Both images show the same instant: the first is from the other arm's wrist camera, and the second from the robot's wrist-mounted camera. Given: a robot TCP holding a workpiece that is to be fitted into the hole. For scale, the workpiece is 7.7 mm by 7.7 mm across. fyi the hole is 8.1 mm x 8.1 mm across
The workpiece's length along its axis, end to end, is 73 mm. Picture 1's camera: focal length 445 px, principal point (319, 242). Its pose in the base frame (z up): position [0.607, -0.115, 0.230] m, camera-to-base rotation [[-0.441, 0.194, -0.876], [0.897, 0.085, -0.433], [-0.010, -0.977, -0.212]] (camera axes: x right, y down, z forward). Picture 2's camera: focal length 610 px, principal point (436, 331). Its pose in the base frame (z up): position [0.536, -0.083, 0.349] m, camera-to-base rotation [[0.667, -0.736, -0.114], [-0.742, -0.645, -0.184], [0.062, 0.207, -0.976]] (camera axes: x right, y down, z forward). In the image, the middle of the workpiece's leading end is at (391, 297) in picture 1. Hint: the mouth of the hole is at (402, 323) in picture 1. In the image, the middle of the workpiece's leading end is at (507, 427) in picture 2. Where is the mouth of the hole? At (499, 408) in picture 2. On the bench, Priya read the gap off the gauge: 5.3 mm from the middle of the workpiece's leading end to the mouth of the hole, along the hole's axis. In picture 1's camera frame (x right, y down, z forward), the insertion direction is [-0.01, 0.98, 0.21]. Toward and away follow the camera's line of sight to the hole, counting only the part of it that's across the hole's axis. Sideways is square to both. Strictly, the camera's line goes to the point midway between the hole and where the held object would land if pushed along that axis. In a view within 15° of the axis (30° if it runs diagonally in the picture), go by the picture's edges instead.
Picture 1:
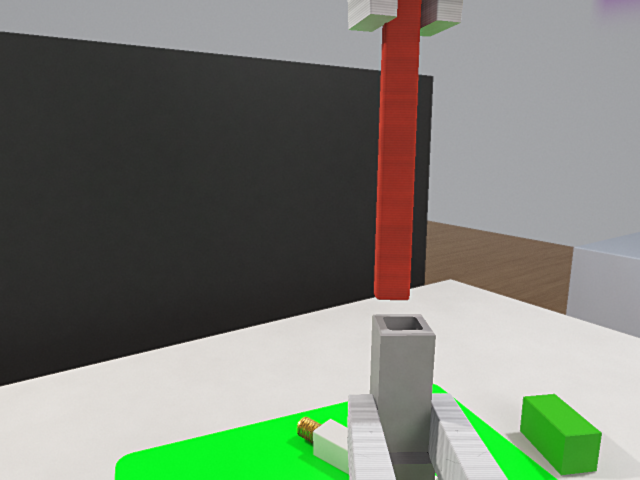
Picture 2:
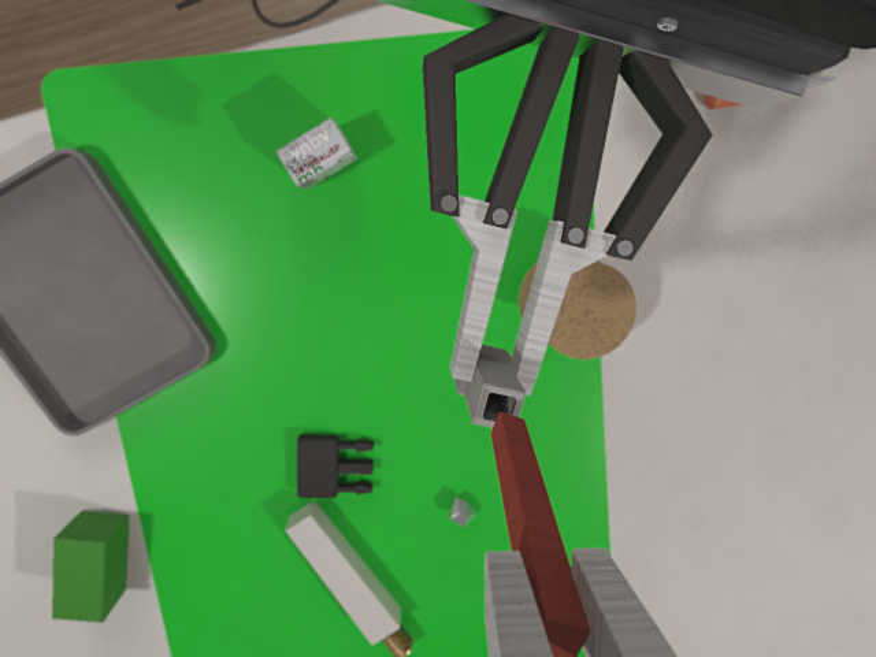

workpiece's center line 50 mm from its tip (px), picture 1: (398, 77)
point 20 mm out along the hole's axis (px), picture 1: (406, 238)
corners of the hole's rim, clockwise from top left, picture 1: (382, 316), (415, 316), (424, 330), (388, 330)
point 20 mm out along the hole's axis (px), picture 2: (511, 435)
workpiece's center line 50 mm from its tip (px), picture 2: (536, 546)
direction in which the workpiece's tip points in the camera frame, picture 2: [0.00, -0.31, 0.95]
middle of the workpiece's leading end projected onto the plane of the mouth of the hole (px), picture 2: (504, 420)
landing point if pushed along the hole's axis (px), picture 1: (390, 318)
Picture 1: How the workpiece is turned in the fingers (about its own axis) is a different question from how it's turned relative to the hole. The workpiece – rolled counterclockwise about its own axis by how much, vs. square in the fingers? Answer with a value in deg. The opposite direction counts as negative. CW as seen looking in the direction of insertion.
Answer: -19
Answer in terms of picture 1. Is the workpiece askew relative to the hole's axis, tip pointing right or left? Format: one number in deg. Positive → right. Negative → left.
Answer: 1
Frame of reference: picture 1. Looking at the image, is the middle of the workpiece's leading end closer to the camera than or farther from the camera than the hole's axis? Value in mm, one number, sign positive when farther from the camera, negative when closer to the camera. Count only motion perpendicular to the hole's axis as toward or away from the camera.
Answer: 2.4
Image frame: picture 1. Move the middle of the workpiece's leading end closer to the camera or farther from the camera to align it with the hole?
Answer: closer
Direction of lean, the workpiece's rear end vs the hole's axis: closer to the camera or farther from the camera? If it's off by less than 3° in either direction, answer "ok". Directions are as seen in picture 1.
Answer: farther
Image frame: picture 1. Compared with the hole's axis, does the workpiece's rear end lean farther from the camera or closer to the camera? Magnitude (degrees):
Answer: farther, 7°
